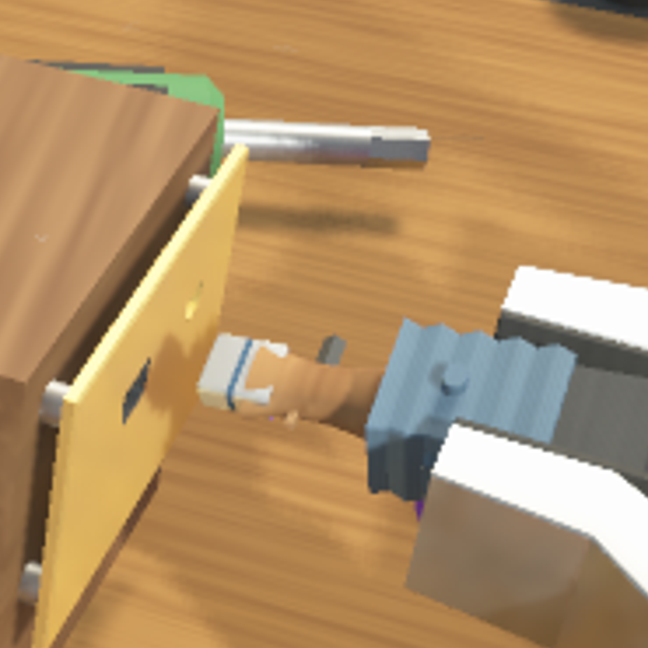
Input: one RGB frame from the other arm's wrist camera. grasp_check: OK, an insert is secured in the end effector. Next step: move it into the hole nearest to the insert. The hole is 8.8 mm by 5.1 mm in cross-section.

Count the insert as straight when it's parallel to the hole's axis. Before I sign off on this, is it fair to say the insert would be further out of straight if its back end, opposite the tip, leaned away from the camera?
No
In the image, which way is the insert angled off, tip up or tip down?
Tip down
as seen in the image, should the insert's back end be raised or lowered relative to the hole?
it should be lowered.
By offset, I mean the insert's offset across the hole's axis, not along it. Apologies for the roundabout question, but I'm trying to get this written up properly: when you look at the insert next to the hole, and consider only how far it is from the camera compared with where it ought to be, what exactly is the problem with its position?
It's too close to the camera
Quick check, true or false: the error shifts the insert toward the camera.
True
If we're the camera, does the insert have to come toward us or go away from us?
away from us
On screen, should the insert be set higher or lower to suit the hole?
lower
